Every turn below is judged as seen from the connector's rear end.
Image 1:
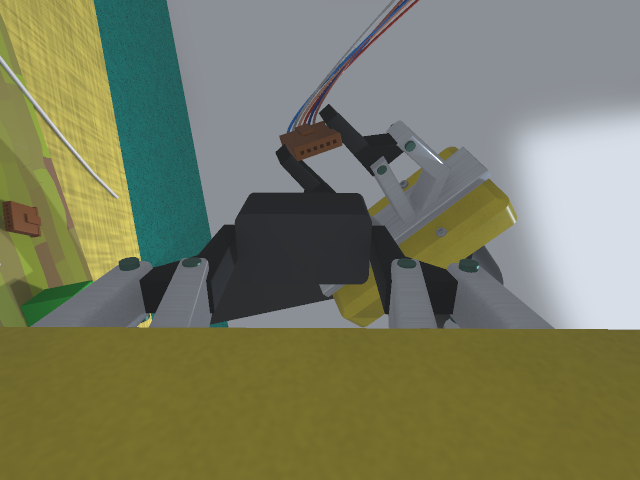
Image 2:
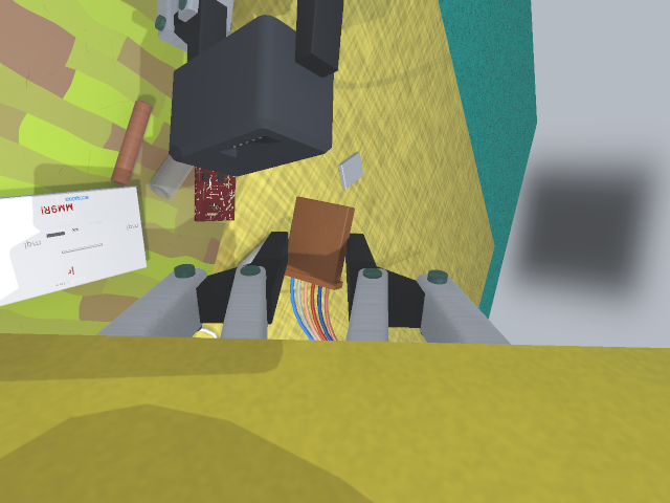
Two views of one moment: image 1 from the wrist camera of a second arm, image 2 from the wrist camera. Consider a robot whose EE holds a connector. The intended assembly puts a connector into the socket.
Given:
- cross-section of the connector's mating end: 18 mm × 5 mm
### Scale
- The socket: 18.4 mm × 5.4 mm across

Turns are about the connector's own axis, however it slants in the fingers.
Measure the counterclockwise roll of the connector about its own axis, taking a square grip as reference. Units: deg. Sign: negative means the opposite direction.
26
